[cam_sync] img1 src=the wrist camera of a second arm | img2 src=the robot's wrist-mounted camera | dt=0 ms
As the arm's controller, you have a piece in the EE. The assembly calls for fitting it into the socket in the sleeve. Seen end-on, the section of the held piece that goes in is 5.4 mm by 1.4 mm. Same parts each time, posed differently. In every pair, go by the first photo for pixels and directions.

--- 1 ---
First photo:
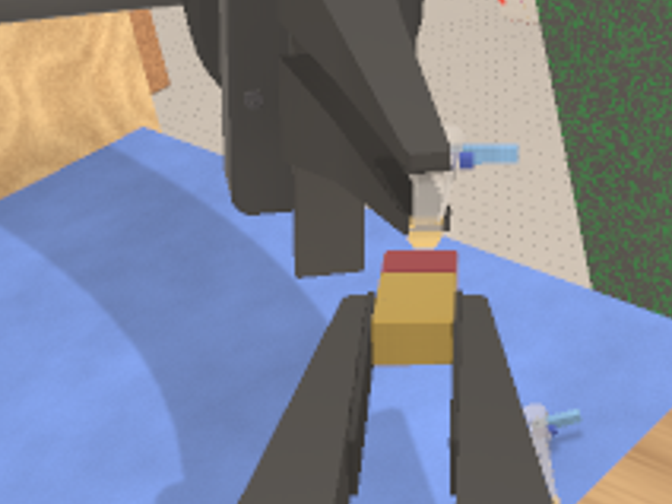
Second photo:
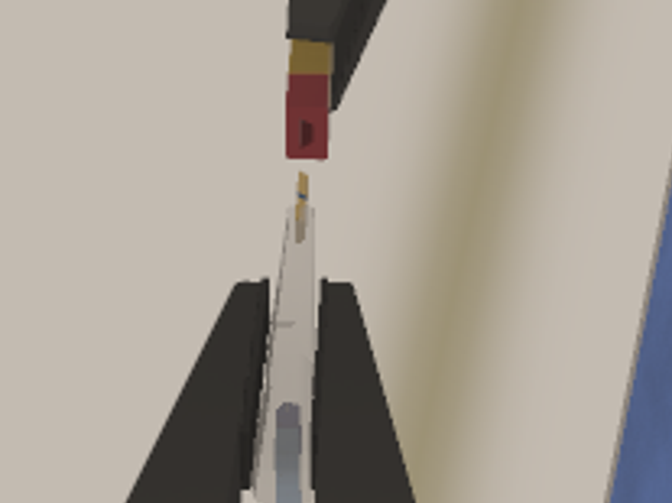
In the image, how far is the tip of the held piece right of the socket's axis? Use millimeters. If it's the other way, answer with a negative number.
0

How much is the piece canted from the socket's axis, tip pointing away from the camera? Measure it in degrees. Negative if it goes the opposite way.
0

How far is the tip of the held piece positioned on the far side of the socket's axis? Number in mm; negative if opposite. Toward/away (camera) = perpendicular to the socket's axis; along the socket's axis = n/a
0

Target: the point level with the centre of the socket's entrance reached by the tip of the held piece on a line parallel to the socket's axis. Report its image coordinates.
[421, 271]

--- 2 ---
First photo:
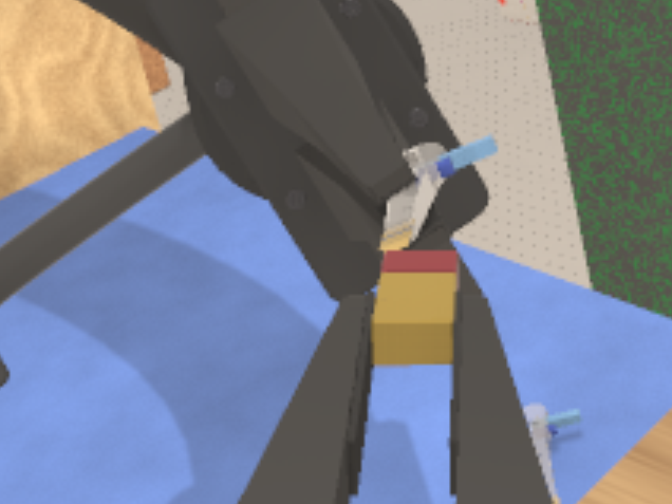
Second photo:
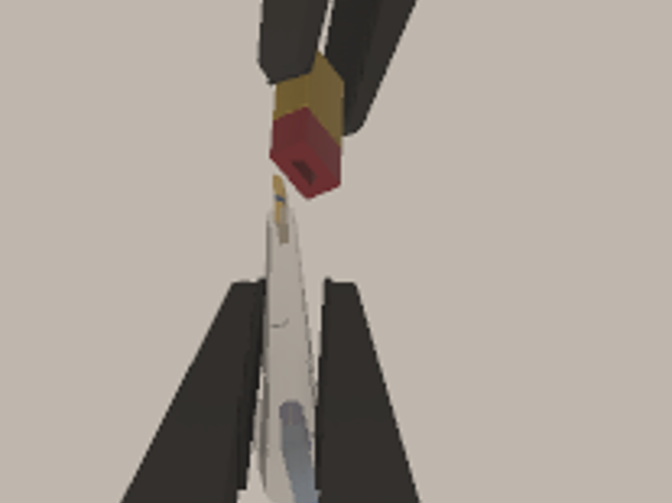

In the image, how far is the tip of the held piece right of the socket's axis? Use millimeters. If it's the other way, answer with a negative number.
-4

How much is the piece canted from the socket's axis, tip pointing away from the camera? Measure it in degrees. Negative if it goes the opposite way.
-5

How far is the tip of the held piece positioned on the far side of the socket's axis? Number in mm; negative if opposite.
-1

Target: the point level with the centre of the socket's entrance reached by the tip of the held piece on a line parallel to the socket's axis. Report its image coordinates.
[394, 261]

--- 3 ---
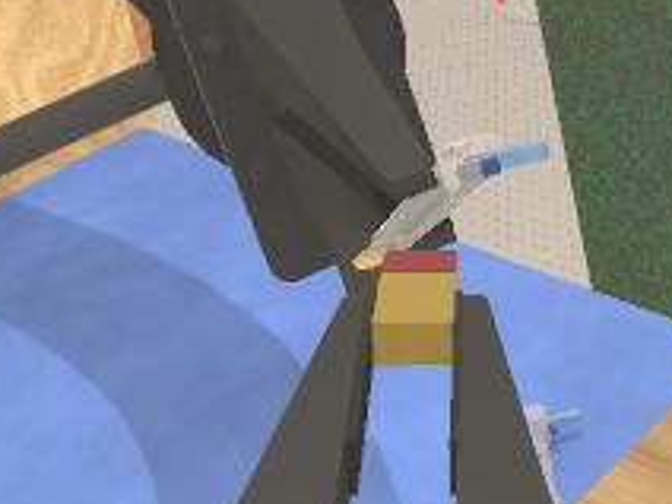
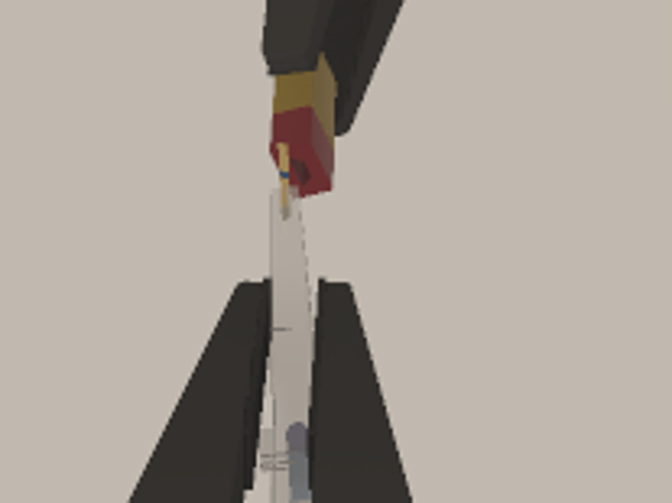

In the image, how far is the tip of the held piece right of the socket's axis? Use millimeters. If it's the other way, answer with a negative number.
-8

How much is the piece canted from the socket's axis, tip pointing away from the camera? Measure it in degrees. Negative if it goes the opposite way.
5

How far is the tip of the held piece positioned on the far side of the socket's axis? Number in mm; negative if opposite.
2

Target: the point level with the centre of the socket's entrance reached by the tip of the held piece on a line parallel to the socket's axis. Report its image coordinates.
[365, 273]

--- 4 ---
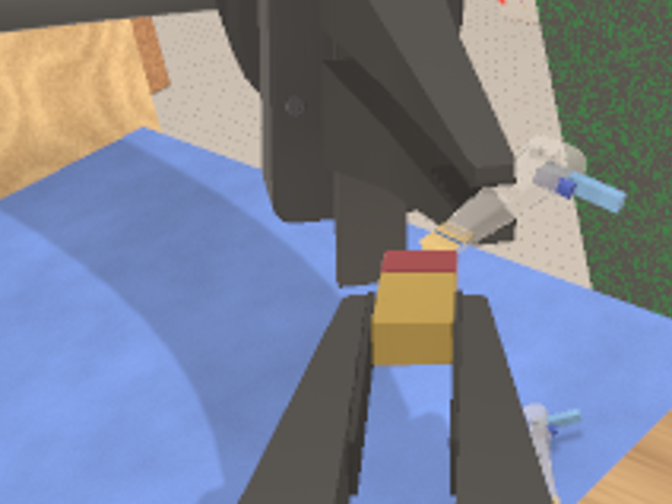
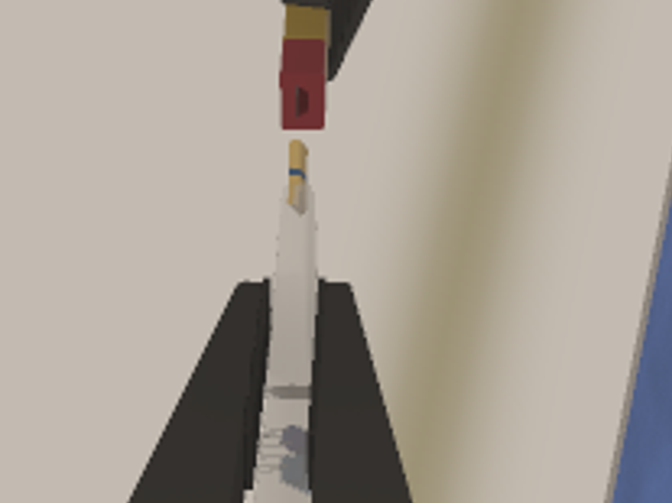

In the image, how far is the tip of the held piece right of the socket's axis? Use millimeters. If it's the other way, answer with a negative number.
1

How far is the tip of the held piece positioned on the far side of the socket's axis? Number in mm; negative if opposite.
0

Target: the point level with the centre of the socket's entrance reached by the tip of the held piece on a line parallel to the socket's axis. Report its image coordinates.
[430, 271]
